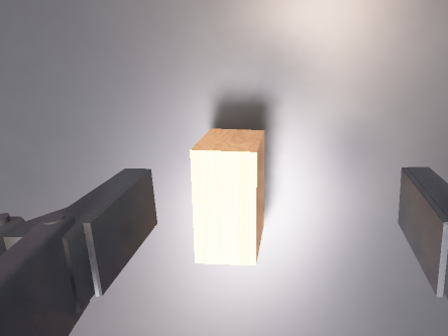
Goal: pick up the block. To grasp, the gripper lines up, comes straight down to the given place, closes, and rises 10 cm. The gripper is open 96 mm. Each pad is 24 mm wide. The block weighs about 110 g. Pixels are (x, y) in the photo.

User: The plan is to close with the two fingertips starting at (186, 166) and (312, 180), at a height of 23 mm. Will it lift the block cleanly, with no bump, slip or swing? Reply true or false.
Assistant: true
